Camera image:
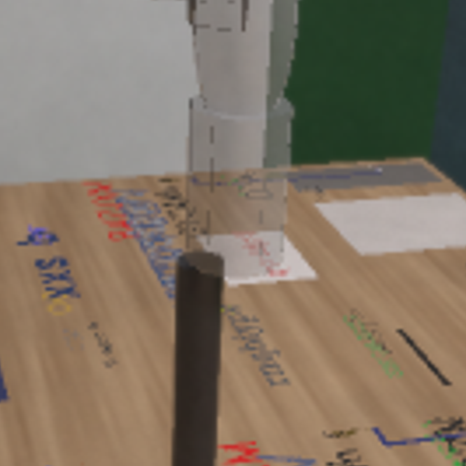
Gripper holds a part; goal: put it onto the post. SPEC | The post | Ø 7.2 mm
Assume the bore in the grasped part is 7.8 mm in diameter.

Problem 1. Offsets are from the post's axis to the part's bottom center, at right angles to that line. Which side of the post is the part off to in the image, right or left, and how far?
Right, 4.9 mm

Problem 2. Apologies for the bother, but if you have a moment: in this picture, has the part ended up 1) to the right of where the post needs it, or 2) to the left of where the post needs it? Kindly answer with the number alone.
1
